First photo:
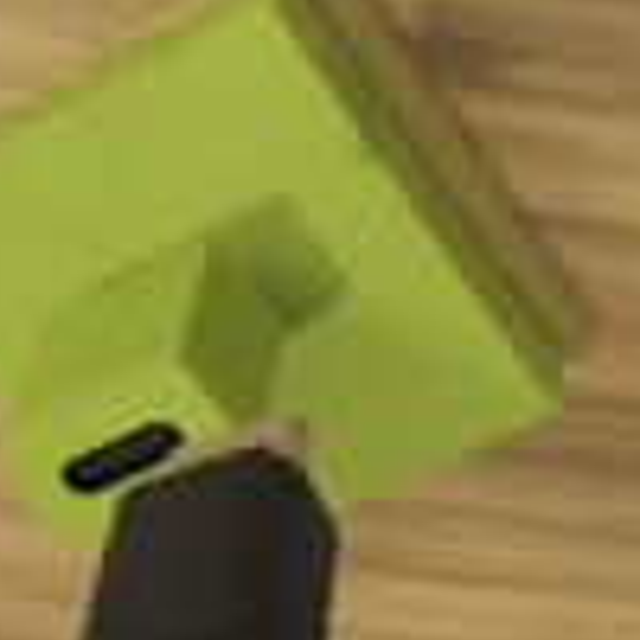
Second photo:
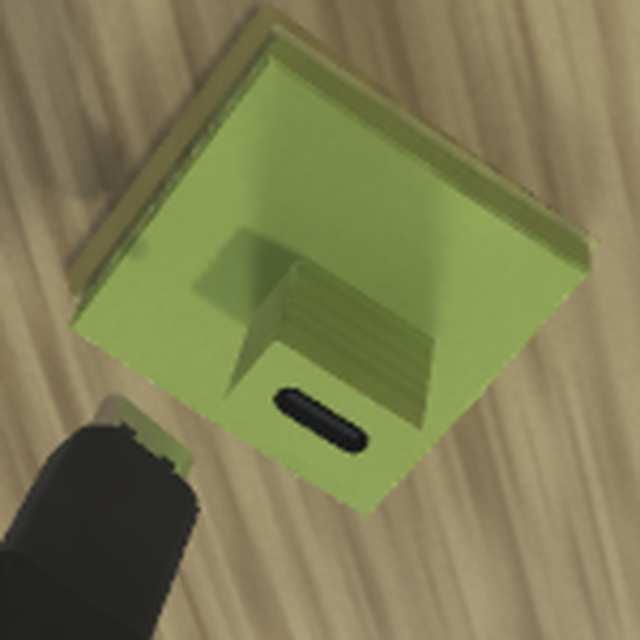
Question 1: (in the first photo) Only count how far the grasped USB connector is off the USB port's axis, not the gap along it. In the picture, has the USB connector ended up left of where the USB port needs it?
No

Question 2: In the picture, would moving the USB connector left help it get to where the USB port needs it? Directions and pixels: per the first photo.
Yes

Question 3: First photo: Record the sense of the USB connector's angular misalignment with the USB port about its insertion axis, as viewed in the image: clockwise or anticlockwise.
clockwise

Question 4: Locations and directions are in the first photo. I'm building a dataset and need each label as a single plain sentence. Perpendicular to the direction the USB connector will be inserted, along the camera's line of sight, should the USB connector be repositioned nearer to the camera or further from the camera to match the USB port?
It should be repositioned further from the camera.

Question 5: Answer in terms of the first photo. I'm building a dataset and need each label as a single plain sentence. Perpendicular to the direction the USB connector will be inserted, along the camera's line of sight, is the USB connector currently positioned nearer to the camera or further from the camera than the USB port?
It is positioned nearer to the camera.

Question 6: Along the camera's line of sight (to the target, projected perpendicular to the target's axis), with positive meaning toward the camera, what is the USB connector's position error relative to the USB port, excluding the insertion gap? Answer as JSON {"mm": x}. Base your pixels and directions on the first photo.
{"mm": 11}
